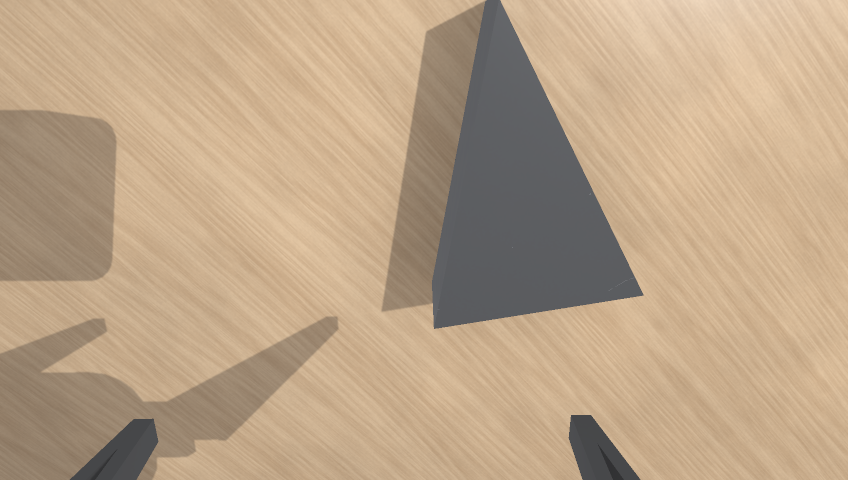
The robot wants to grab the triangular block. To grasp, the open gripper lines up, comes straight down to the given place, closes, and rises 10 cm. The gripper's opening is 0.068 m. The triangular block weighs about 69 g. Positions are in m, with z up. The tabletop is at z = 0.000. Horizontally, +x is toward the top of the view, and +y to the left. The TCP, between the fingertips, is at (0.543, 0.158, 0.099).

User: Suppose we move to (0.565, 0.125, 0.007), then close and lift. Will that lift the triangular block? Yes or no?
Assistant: Yes
